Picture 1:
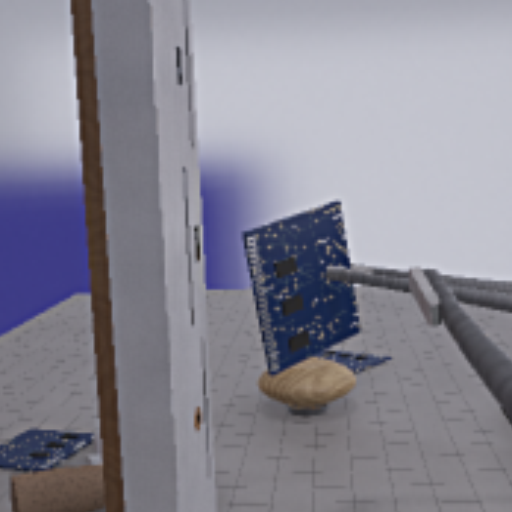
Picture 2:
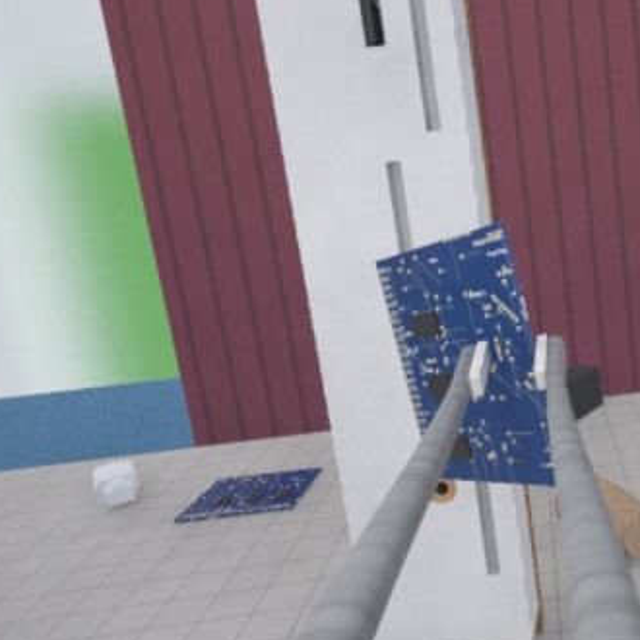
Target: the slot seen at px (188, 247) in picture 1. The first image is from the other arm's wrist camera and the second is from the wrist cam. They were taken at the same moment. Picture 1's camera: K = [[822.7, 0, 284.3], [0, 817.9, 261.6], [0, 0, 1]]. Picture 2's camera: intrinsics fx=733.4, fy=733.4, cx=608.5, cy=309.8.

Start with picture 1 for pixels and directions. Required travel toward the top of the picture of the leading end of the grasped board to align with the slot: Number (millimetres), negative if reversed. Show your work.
Leading end at x=256, y=306, slot at x=188, y=247
Gap along the axis ≈ 22.4 mm
Pushed straight in, it lands at x=193, y=306
Its miss has a component of 59.4 px toward the bottom of the picture
Scale that way ≈ 2.88 px/mm
Offset = 59.4 / 2.88 = 20.6 mm
Final answer: +20.6
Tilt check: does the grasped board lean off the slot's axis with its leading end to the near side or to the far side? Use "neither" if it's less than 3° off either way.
near side
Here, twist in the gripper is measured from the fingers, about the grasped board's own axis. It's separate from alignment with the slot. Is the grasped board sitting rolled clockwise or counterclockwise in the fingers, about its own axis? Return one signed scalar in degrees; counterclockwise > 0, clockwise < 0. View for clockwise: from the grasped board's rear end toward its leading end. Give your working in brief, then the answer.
Across its leading end, its midline runs from x=243, y=234 to x=269, y=374
Square in the fingers, that would run from x=235, y=235 to x=278, y=375
So it's rolled about 10° counterclockwise
Final answer: +10
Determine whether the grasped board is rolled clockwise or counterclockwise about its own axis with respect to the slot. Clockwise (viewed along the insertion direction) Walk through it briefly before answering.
Across its leading end, its midline runs from x=243, y=234 to x=269, y=374
Matched to the slot, that would run from x=239, y=234 to x=273, y=375
So it's rolled about 5° counterclockwise
Final answer: counterclockwise
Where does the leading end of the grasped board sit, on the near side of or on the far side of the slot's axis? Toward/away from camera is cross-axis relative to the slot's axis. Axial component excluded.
far side
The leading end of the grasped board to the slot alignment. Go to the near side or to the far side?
near side
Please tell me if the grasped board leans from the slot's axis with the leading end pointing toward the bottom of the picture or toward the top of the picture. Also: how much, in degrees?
17° down
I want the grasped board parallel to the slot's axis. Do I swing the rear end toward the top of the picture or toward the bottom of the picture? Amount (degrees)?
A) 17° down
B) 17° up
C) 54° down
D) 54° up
A
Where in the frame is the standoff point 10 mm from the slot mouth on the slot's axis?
x=217, y=246
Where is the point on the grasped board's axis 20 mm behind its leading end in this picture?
x=299, y=288
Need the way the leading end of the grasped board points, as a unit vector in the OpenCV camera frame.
[-0.74, 0.29, -0.60]
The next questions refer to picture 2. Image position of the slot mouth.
x=408, y=268
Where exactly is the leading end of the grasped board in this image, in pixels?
x=406, y=370
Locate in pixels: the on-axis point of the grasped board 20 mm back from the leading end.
x=456, y=364
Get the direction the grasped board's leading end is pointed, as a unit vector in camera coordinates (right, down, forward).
[-0.73, 0.12, 0.68]
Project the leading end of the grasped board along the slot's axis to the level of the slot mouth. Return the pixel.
x=428, y=347
